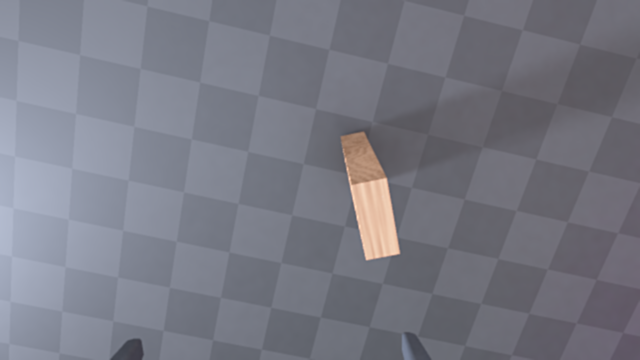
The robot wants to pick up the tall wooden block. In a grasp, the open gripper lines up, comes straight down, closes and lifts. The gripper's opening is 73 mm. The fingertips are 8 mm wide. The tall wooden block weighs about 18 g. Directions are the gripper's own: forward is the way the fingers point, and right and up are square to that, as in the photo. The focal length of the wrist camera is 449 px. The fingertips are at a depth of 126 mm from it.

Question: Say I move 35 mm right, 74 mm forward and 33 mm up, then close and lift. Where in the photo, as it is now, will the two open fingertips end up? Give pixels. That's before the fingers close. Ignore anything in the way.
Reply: (282, 163) and (457, 159)

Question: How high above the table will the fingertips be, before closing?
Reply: 48 mm

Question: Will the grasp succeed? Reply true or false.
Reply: true

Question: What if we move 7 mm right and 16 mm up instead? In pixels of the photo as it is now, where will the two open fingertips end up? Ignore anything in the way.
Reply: (160, 296) and (430, 289)
